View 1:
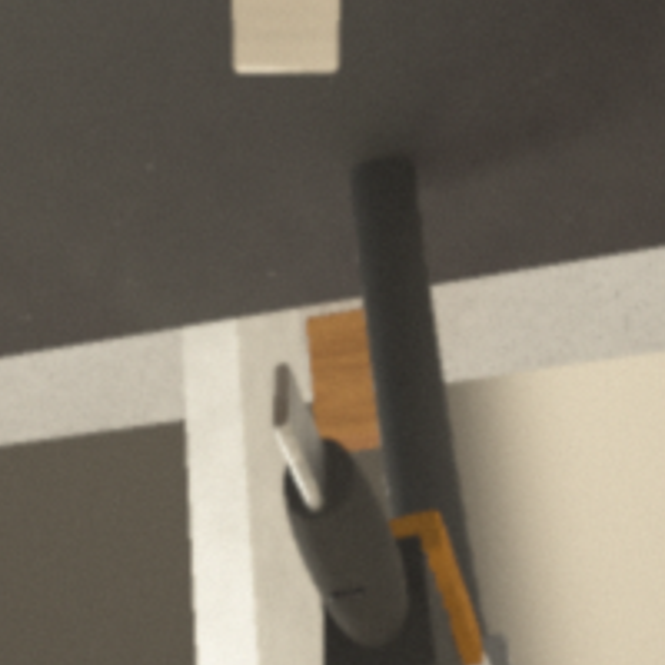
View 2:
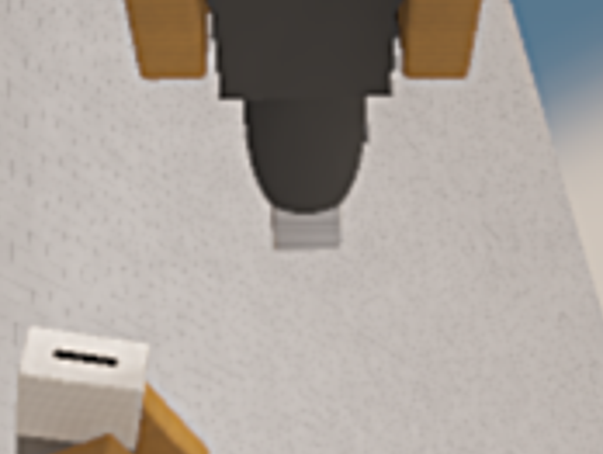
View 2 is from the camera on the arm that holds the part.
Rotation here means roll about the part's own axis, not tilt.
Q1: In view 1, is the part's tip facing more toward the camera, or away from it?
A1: toward

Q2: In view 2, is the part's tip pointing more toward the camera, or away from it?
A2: away
